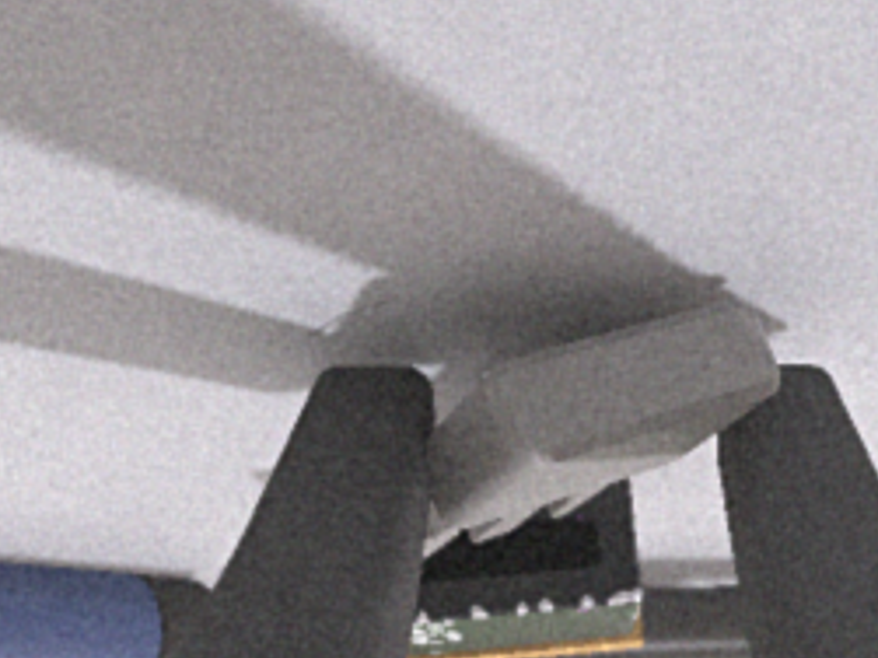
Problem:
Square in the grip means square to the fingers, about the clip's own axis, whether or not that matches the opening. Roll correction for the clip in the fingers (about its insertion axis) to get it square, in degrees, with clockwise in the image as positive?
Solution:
21°
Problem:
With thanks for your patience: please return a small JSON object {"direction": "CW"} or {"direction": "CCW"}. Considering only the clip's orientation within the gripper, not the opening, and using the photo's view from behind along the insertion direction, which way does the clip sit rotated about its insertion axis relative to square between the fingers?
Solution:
{"direction": "CCW"}
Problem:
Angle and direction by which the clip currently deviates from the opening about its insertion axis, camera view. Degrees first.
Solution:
16° counterclockwise
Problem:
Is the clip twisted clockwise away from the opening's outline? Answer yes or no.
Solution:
No
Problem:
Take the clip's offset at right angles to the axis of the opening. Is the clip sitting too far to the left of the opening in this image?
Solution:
Yes
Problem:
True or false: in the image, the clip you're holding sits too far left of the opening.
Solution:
True
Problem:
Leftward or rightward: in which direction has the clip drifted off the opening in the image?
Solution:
Leftward
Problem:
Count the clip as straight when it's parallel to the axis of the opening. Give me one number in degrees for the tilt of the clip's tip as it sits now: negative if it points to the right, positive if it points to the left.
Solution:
+19°
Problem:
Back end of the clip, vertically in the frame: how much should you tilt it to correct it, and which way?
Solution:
3°, down
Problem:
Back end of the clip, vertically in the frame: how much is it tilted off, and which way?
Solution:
3°, up
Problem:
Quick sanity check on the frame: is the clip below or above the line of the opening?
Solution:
Above
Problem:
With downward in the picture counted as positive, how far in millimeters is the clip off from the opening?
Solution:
-1.6 mm
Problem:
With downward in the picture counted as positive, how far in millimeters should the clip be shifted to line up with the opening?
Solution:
+1.6 mm
